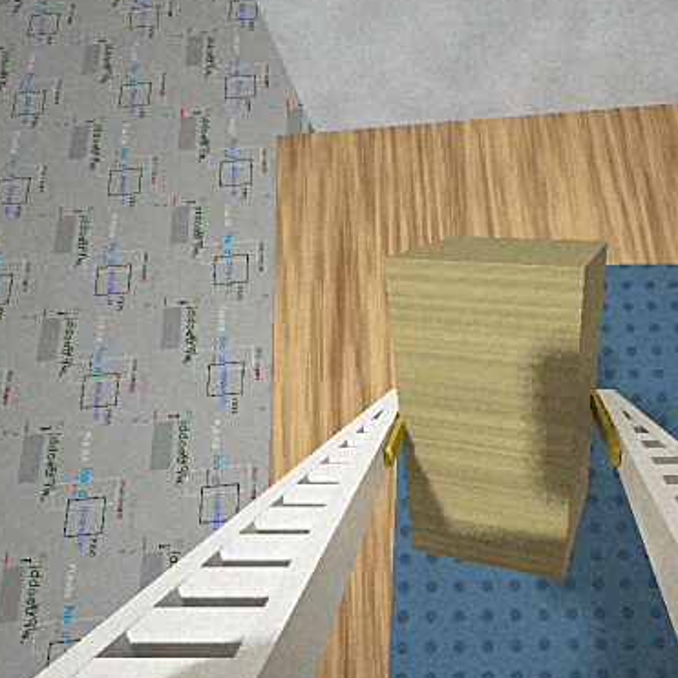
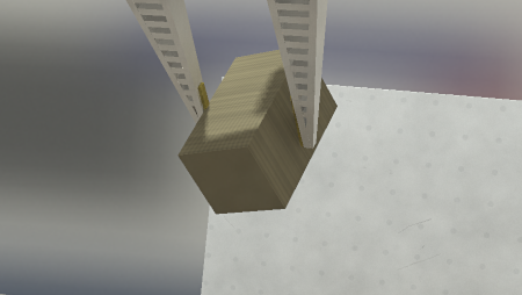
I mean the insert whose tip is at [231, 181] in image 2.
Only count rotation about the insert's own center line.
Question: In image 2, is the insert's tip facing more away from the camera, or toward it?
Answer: toward
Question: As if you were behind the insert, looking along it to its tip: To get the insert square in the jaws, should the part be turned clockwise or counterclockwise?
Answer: counterclockwise
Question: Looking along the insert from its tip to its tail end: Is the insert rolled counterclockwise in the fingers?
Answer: yes
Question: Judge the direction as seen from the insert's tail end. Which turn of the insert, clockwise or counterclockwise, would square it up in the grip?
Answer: counterclockwise
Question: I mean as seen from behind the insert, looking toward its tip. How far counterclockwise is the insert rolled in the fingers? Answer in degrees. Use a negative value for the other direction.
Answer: -17
